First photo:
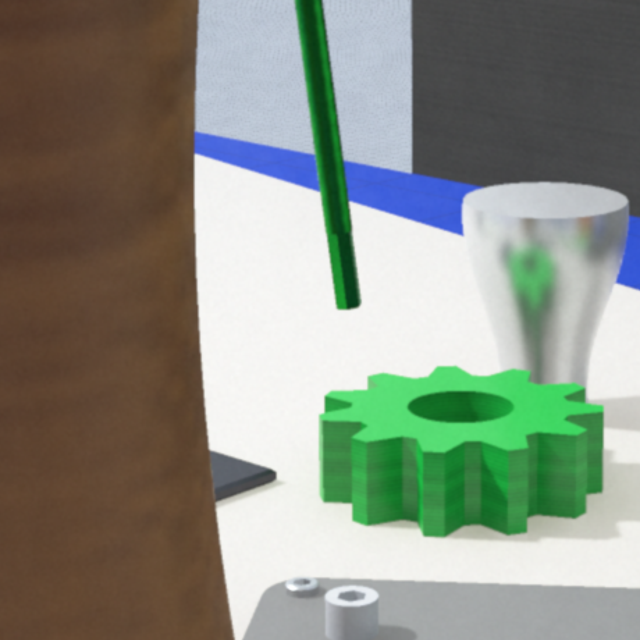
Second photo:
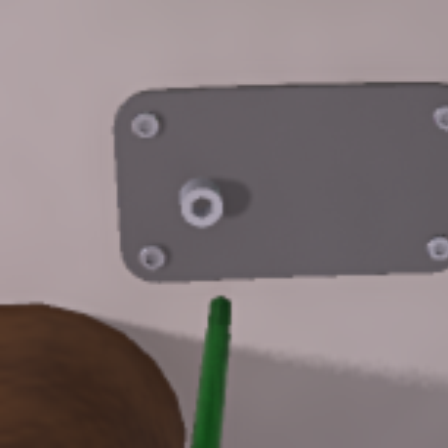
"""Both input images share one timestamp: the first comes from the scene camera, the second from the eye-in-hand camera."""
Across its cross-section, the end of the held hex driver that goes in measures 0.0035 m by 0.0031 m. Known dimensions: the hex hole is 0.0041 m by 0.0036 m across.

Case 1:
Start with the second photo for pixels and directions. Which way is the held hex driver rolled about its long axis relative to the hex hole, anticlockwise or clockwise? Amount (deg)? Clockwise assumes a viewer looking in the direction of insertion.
Can't tell exactly from this view: somewhere between 13° clockwise and 19° anticlockwise. I'd look again from closer, or from another side.

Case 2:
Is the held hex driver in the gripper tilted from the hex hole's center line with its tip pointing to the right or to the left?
right

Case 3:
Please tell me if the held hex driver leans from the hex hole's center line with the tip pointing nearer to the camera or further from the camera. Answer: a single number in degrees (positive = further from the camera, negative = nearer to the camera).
3

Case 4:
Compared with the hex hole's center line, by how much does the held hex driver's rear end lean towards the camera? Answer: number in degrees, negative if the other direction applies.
3
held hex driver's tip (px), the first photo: (349, 307)
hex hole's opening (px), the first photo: (351, 596)
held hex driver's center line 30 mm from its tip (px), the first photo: (318, 75)
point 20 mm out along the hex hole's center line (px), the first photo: (350, 451)
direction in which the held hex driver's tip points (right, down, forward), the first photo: [0.12, 0.97, 0.20]
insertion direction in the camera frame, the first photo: [0.00, 0.97, 0.24]
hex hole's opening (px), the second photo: (202, 207)
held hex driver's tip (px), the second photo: (221, 305)
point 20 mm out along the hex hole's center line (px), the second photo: (211, 255)
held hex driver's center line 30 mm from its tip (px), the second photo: (210, 405)
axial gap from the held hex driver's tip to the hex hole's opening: 39.1 mm
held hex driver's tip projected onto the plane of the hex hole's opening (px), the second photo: (202, 205)
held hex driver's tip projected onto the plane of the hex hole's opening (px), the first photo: (352, 594)
